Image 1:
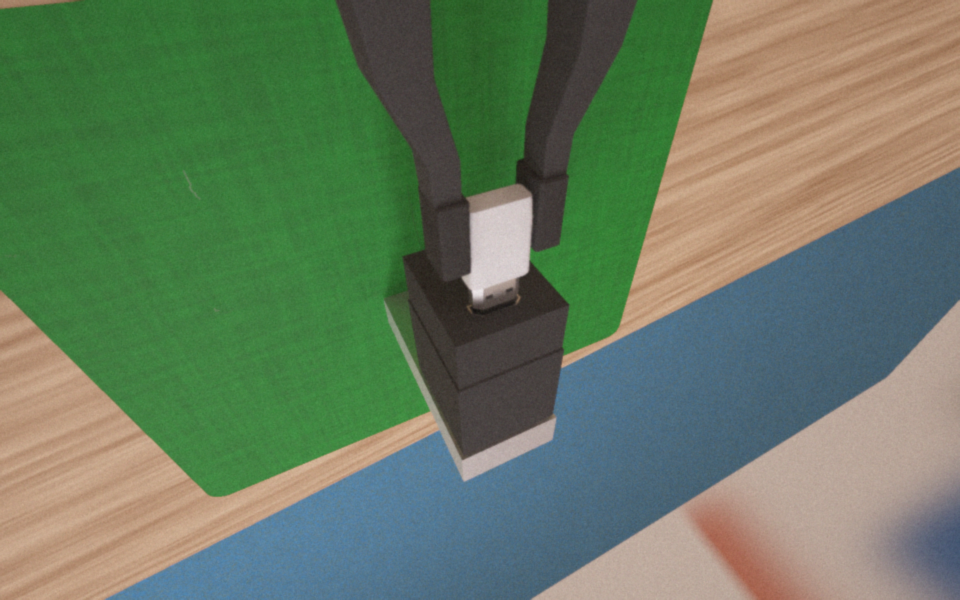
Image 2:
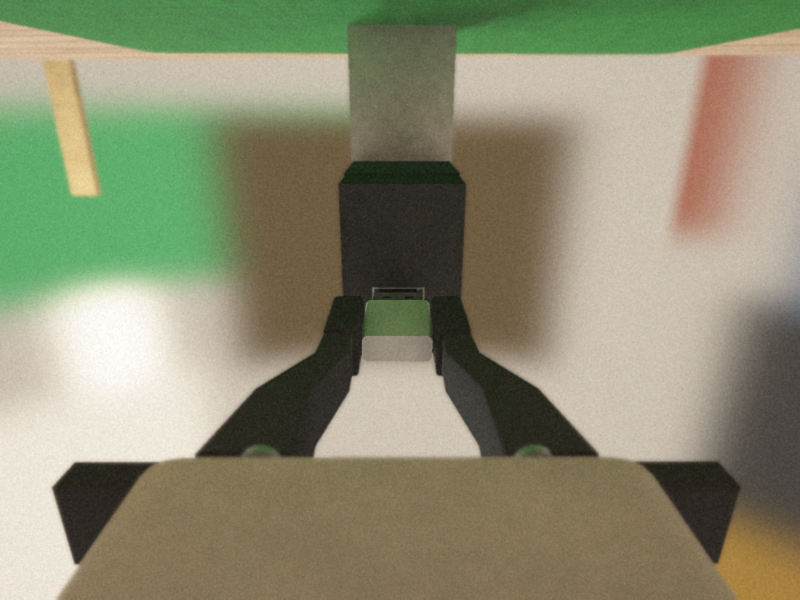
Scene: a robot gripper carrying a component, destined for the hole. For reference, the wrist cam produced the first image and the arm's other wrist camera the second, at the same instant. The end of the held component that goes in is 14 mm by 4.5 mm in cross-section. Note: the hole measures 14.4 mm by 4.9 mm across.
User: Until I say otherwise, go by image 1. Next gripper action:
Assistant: It's lined up and straight, so slide it straight in.
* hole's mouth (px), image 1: (495, 304)
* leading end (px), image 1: (495, 299)
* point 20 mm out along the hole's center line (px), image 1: (496, 247)
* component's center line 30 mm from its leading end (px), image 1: (496, 207)
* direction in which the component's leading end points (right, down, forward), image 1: [0.02, 0.72, 0.70]
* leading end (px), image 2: (397, 299)
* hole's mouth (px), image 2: (398, 296)
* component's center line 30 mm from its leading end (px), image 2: (397, 344)
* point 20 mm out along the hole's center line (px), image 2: (398, 323)
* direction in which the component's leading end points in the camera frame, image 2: [0.00, -0.35, 0.94]
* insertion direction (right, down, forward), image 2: [0.00, -0.35, 0.93]
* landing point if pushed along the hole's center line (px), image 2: (398, 297)
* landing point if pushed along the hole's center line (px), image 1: (495, 304)
